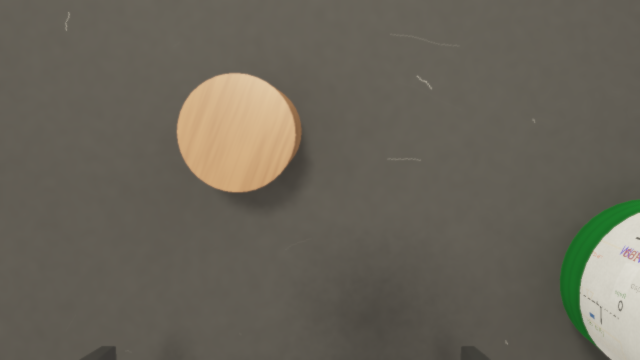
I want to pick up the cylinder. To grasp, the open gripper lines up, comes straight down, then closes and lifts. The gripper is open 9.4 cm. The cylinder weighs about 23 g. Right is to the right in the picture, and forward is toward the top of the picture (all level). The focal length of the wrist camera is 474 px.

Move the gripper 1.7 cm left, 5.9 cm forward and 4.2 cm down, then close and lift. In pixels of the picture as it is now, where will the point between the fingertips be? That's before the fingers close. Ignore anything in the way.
(246, 135)

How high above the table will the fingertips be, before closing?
1.8 cm

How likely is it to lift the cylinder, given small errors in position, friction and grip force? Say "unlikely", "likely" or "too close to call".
likely
